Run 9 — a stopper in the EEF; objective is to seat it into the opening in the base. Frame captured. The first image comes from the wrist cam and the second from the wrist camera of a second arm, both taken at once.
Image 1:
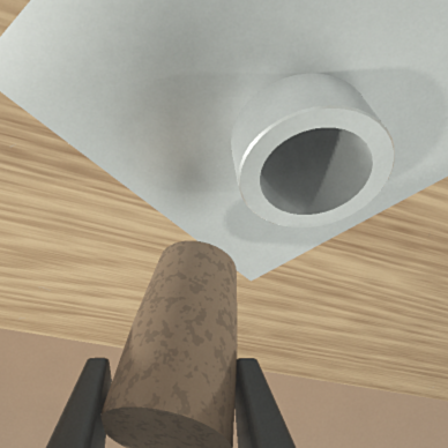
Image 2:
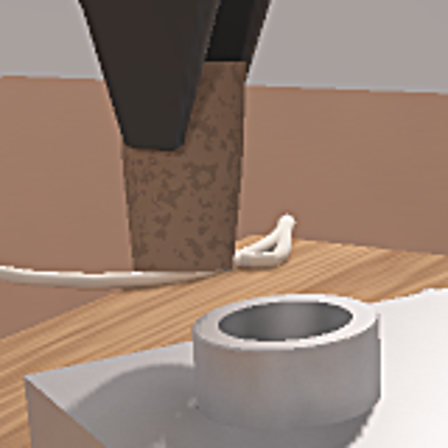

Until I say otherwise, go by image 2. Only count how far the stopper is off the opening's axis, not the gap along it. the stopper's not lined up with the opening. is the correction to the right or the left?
to the right
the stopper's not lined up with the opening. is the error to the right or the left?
to the left
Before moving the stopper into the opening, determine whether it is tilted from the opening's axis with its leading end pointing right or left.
left
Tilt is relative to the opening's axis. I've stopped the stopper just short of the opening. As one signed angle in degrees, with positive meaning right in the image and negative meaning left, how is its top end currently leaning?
3°
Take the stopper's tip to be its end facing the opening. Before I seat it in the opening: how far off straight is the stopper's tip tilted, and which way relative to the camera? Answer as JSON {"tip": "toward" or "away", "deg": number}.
{"tip": "toward", "deg": 11}
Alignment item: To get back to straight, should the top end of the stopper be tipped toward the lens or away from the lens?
The top end should be tipped 11° toward the lens.
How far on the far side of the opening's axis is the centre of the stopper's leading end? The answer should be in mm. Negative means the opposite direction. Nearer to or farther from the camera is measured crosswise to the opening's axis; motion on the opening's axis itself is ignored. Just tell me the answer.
29.6
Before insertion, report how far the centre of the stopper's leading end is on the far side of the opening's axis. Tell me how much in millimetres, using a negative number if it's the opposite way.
29.6
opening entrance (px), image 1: (315, 174)
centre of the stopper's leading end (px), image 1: (197, 267)
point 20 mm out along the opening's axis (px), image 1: (349, 254)
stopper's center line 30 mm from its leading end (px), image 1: (170, 405)
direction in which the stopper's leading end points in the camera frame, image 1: [0.18, -0.61, 0.77]
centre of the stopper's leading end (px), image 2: (183, 268)
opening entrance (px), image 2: (284, 320)
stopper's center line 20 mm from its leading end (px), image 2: (182, 153)
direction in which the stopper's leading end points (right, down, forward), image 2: [0.04, 0.97, 0.25]
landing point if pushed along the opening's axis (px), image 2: (184, 278)
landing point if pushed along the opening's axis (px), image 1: (197, 260)
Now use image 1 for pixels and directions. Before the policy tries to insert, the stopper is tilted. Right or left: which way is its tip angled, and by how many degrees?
Right, 11 degrees
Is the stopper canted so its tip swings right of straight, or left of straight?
Right
